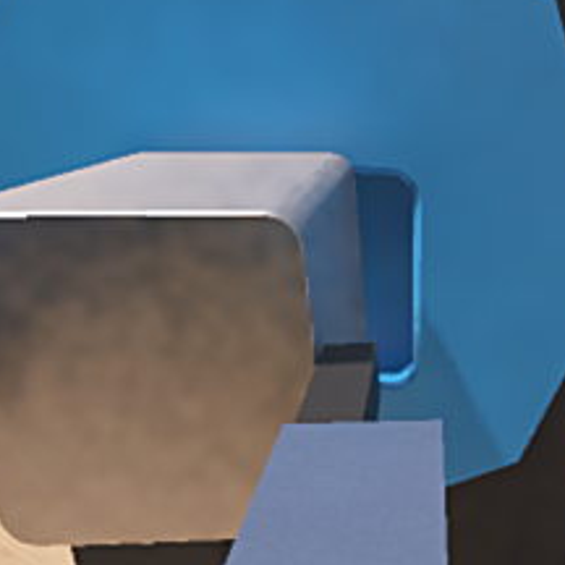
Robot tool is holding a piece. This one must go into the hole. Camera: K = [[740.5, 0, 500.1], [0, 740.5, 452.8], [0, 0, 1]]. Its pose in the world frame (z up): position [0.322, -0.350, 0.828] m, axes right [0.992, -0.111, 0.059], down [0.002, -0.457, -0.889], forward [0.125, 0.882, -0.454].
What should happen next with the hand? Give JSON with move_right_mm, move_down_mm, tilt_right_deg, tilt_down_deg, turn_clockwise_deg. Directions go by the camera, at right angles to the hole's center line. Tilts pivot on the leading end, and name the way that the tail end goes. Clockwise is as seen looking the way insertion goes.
{"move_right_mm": 12.7, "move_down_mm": 5.7, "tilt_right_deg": 0, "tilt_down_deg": 0, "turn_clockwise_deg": 3}

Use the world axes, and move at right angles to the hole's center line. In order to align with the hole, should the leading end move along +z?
no

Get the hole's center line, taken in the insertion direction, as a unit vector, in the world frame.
[0.03, 1.00, 0.00]

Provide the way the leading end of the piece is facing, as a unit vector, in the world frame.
[0.03, 1.00, 0.00]

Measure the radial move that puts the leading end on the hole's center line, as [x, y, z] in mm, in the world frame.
[13.0, -0.3, -5.0]
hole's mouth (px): (306, 283)
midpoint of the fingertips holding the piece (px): (164, 371)
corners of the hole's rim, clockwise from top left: (181, 165), (413, 176), (412, 384), (209, 380)
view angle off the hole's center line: 17°
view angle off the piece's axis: 18°
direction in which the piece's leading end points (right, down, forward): [-0.08, -0.46, 0.89]
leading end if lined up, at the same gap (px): (304, 287)
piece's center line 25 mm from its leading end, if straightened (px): (232, 292)
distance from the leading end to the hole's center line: 13.9 mm
